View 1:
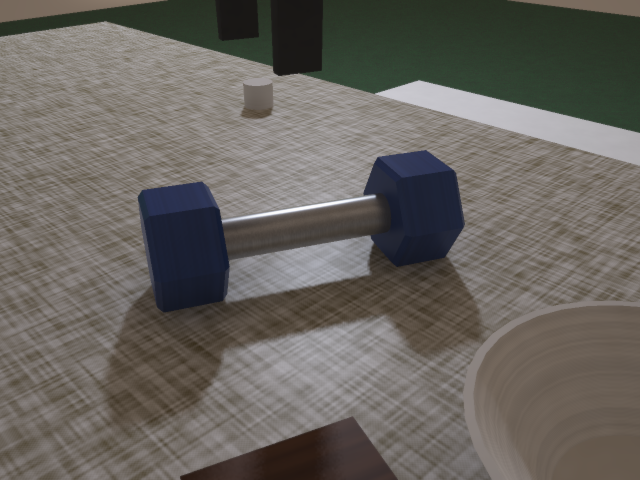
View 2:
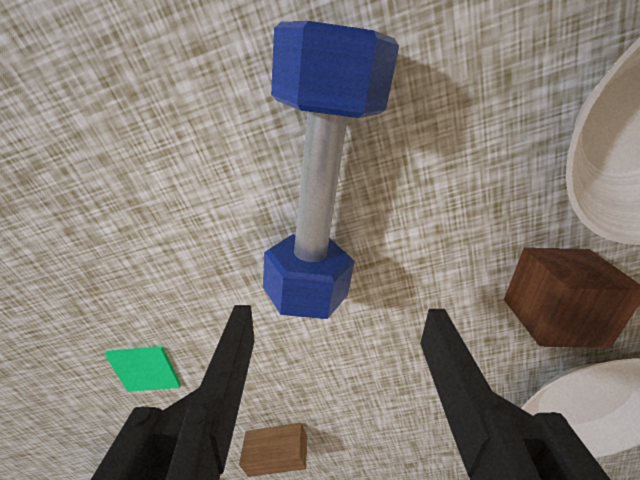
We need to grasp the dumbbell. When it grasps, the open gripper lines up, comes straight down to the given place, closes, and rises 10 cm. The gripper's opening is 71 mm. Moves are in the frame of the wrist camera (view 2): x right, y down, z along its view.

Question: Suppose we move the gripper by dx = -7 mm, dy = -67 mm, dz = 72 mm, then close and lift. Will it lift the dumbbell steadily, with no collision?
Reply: No

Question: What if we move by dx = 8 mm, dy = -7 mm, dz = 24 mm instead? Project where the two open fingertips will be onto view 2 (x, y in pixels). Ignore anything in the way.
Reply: (278, 296) and (424, 298)

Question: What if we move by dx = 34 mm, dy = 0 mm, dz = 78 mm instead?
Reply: (329, 293) and (437, 294)

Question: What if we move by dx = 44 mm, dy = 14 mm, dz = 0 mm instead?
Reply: (358, 359) and (529, 361)

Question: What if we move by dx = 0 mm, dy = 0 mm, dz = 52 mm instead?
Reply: (271, 301) and (395, 303)
